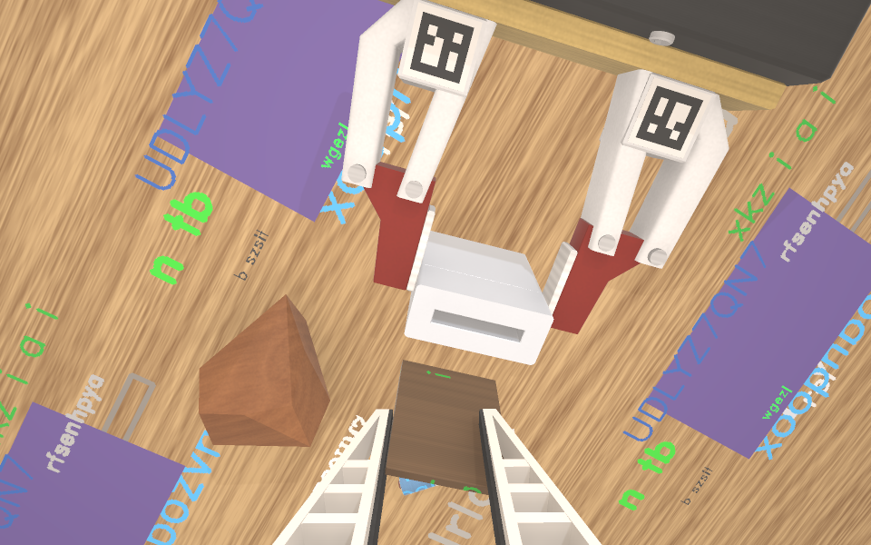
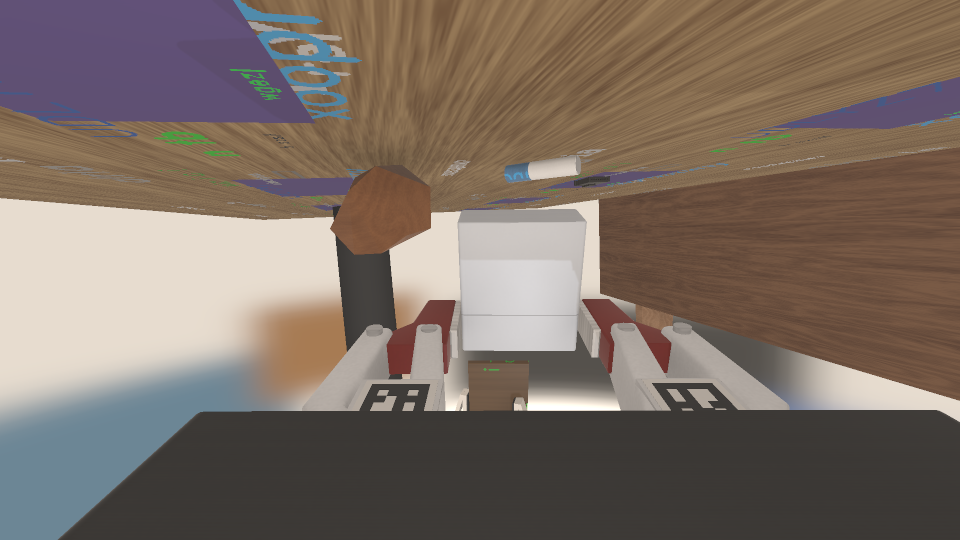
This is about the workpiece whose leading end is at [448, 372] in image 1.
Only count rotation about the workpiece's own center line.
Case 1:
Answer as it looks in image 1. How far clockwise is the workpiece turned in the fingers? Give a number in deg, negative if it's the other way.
+14.5
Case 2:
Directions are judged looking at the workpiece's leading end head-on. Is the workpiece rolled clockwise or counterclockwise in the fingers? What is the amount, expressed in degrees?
14.5 degrees counterclockwise
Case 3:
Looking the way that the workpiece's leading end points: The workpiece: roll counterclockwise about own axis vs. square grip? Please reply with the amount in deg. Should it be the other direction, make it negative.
-14.5
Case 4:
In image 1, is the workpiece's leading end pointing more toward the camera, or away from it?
away
